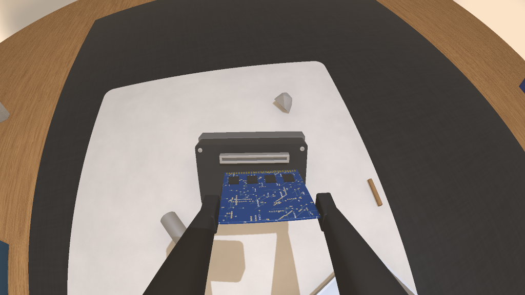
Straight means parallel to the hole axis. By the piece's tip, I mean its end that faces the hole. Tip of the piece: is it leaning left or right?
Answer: Left.
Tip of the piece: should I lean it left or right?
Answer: Right.
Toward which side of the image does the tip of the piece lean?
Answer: Left
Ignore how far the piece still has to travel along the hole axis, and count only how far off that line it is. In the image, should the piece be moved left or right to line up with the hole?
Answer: Left
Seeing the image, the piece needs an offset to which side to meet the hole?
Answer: The left
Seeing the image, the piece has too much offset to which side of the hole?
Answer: The right
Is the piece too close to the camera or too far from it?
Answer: Too close
